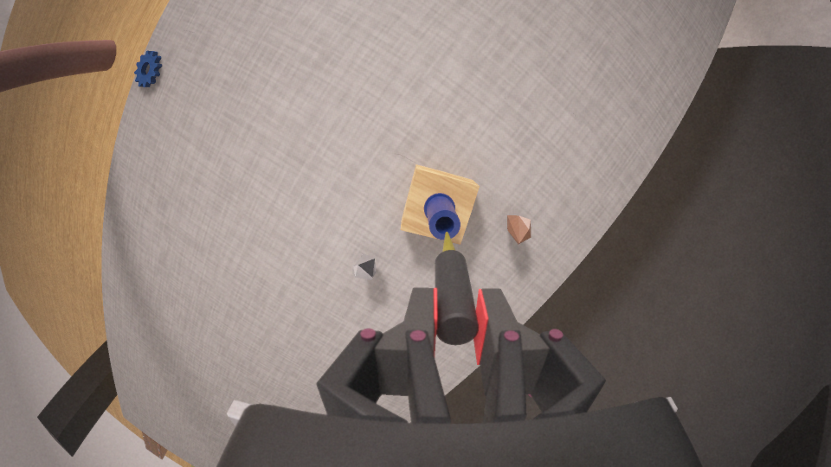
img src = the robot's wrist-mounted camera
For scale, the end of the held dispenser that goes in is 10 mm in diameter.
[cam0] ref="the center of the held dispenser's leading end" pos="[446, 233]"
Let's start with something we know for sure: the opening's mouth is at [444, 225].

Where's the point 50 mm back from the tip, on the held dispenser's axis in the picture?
[451, 272]
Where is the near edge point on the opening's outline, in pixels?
[442, 216]
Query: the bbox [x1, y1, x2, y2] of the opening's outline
[435, 216, 454, 234]
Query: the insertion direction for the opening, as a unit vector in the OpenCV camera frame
[0.01, -0.39, 0.92]
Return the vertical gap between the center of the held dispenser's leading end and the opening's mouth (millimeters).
11 mm
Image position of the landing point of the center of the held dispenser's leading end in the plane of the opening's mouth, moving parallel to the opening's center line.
[445, 227]
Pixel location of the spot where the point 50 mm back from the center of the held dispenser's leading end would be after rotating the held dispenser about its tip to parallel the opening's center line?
[457, 268]
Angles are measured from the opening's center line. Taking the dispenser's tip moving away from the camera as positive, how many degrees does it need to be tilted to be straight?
2°
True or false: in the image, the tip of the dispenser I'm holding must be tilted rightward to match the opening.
False
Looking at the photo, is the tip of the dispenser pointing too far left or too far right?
It's pointing too far right.
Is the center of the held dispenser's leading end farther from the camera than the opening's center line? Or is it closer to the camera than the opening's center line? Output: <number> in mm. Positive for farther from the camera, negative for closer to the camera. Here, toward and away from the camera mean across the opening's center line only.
2
